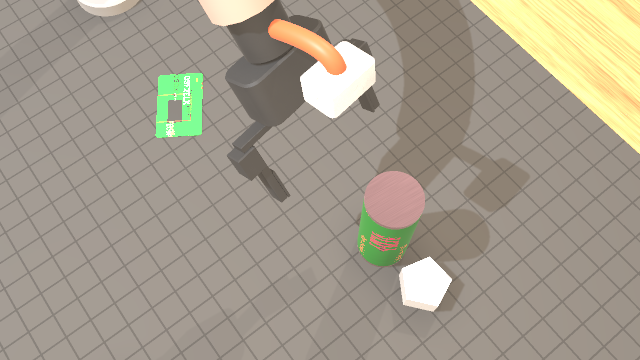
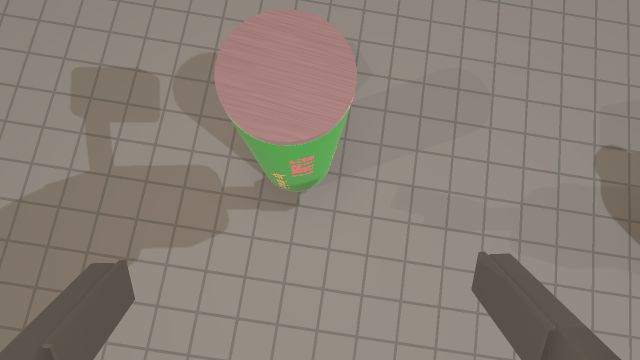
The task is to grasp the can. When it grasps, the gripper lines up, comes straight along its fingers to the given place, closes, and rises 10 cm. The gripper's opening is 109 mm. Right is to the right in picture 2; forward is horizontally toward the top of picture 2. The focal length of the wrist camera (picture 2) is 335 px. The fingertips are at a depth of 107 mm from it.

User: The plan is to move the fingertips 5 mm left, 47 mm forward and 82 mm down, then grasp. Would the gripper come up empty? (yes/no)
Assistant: yes
